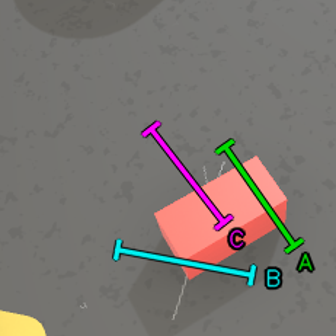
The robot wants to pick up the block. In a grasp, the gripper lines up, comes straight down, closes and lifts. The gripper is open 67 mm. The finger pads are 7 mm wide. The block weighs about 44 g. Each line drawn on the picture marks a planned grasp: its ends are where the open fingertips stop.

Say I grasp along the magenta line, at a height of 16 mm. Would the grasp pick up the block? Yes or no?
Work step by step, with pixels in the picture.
Open fingertips: (151, 128) and (223, 222)
Way in: a finger hits the block at (228, 208).
Answer: No
